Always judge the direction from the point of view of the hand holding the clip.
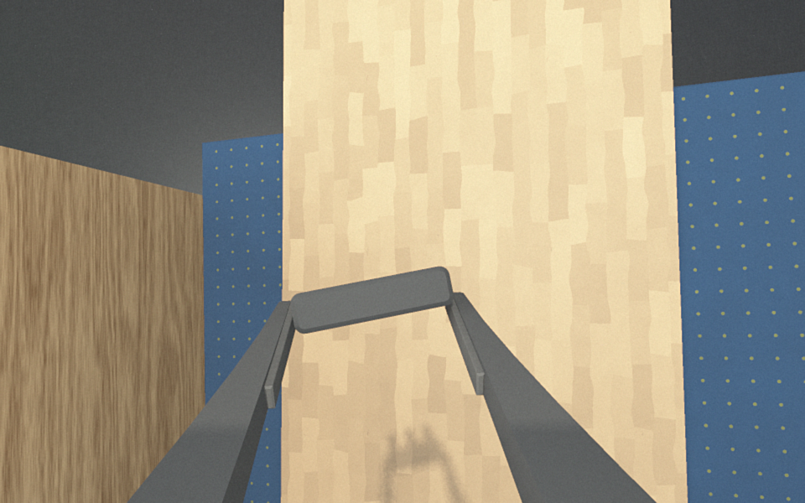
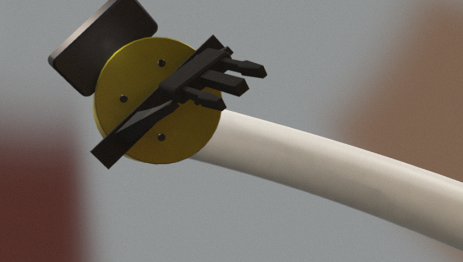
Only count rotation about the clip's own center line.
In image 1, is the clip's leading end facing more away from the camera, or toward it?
away
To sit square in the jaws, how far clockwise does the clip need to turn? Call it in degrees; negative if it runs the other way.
8.1
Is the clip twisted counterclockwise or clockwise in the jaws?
counterclockwise
